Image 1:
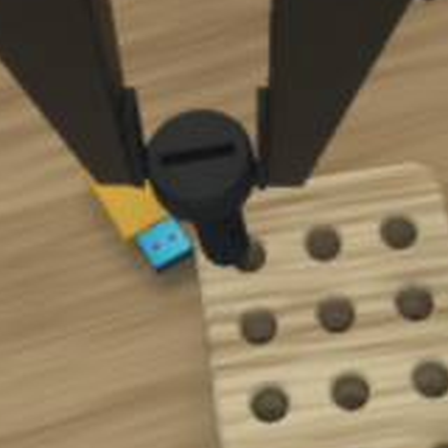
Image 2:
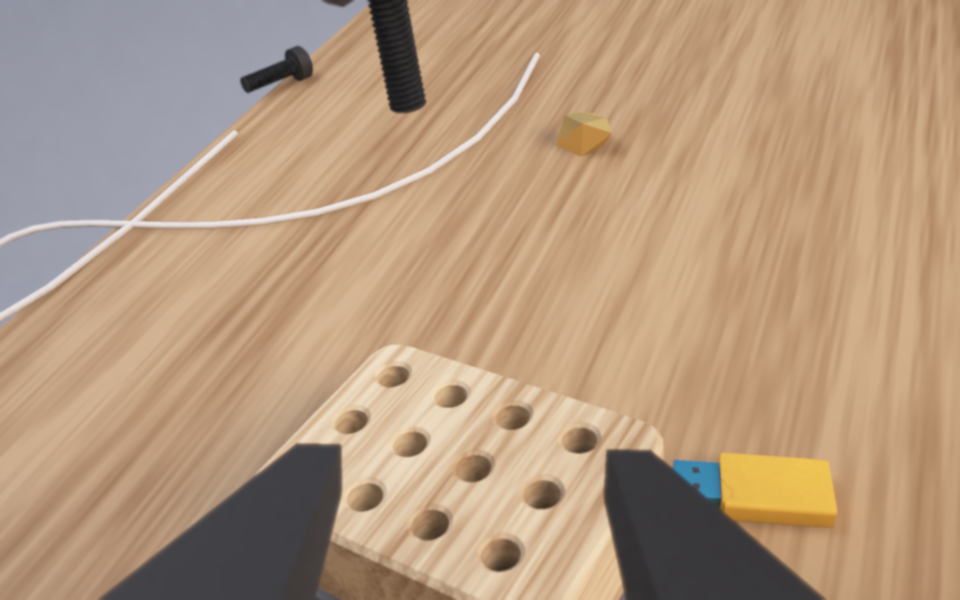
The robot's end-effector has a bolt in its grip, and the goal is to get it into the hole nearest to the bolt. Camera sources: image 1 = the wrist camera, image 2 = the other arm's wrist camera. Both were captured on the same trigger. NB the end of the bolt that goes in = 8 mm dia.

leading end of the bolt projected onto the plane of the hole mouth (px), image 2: (462, 392)
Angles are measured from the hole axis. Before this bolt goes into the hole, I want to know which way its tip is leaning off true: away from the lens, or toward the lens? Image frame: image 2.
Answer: Toward the lens
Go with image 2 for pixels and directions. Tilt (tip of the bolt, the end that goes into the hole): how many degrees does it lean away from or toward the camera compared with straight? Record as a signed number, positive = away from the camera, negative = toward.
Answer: -2.3°
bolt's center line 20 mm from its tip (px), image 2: (389, 10)
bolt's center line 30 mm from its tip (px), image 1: (199, 161)
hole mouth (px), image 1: (269, 403)
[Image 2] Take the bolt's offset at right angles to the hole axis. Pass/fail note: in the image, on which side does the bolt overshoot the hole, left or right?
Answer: Right
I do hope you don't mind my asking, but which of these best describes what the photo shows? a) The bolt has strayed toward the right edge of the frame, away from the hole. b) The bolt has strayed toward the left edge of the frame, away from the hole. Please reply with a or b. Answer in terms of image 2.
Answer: a
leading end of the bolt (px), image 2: (408, 105)
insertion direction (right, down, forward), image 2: [0.13, 0.79, 0.61]
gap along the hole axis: 81 mm
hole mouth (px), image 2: (450, 393)
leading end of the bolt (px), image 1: (226, 245)
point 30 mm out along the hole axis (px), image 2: (432, 302)
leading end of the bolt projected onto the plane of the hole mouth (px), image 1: (261, 393)
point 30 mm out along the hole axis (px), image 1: (260, 360)
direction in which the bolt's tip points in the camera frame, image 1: [0.12, 0.45, 0.89]
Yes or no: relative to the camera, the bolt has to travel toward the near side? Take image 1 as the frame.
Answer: Yes
